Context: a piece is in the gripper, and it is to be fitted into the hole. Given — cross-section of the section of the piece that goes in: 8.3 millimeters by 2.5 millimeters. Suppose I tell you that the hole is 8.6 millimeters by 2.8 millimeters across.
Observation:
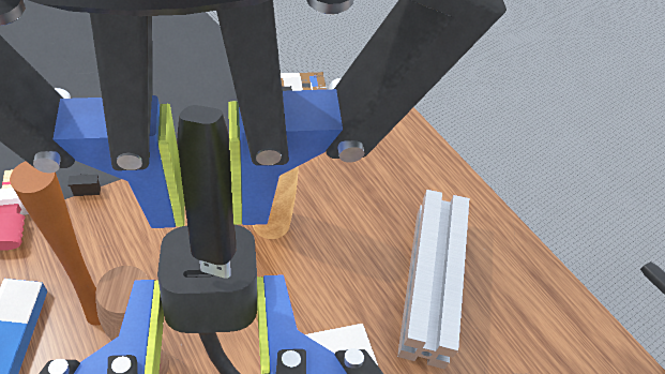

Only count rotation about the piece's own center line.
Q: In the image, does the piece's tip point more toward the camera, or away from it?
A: Away

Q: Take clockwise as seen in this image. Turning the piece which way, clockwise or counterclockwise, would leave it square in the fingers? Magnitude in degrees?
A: Counterclockwise, 25°
